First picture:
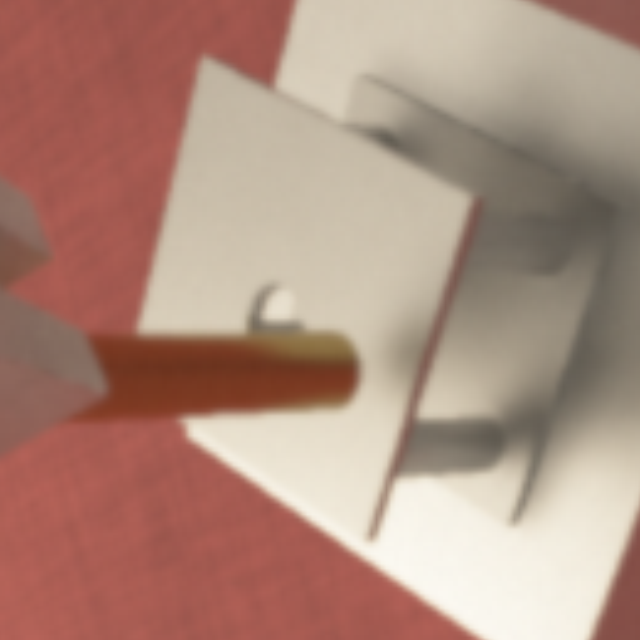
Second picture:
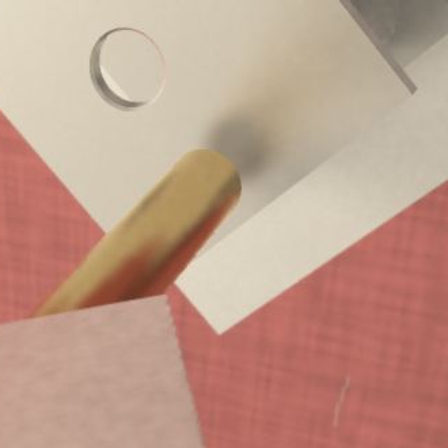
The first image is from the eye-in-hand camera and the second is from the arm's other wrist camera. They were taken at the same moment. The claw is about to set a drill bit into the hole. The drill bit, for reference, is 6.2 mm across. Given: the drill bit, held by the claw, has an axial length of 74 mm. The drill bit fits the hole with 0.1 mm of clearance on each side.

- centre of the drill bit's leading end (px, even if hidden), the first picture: (339, 370)
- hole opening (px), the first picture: (274, 326)
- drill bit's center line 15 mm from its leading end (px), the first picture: (198, 375)
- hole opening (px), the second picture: (127, 70)
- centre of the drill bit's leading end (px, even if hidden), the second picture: (207, 182)
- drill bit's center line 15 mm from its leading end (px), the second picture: (138, 260)
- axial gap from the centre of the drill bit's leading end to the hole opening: 3.4 mm
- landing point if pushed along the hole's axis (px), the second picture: (221, 167)
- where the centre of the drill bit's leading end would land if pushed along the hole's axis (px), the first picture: (368, 370)
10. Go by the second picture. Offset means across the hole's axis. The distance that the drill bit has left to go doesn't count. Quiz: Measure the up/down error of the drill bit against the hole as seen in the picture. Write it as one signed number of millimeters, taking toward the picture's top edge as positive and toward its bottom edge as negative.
-6.7 mm
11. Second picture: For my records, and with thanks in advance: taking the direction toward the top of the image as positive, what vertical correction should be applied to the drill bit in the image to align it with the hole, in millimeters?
+6.7 mm
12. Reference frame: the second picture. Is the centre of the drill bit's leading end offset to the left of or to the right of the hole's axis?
right
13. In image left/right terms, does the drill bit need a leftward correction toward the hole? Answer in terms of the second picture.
Yes
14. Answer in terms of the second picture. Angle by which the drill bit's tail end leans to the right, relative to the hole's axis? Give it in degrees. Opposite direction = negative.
0
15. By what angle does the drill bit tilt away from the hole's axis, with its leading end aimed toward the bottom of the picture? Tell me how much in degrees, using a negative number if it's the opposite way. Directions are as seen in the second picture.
0
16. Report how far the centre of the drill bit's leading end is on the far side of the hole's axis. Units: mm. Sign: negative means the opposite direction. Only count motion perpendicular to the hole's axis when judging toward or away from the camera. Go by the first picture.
-10.8
